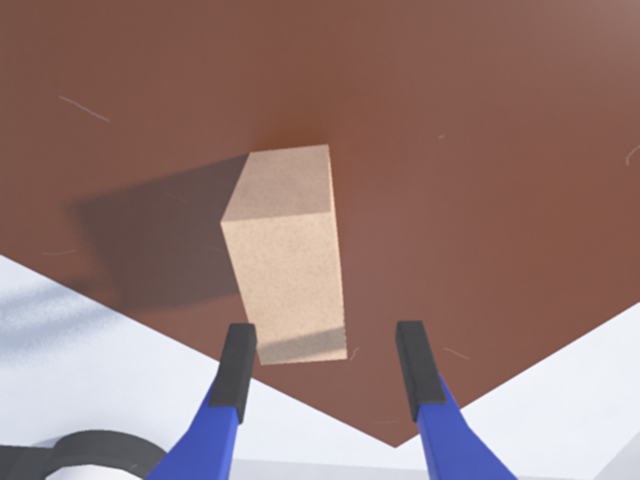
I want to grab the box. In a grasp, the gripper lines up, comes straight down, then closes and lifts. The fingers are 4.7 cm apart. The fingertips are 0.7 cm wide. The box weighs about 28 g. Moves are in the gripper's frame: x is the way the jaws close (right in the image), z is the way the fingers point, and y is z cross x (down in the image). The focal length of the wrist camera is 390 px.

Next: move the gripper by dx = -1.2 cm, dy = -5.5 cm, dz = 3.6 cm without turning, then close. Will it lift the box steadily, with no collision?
No.

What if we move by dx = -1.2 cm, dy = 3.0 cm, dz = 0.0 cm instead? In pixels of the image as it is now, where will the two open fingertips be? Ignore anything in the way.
(232, 388) and (356, 386)

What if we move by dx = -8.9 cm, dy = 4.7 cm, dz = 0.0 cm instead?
(52, 417) and (166, 416)
